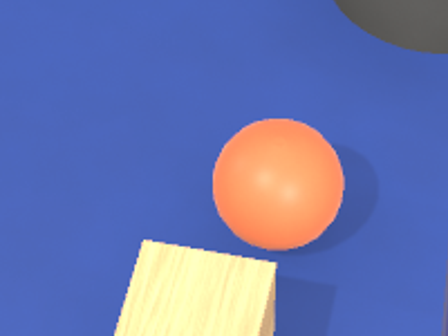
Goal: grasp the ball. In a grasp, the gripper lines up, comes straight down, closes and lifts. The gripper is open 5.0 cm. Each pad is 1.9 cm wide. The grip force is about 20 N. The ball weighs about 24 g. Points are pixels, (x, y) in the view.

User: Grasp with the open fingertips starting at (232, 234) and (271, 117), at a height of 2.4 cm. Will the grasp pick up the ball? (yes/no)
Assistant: yes
